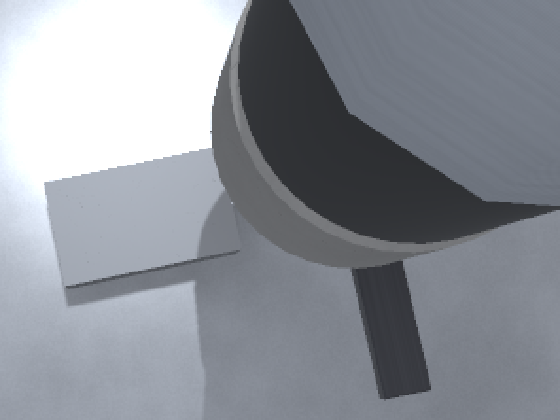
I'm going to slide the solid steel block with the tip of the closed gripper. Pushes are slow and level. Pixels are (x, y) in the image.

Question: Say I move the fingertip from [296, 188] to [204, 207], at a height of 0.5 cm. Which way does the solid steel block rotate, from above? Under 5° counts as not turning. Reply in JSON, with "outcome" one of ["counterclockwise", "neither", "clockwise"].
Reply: {"outcome": "neither"}
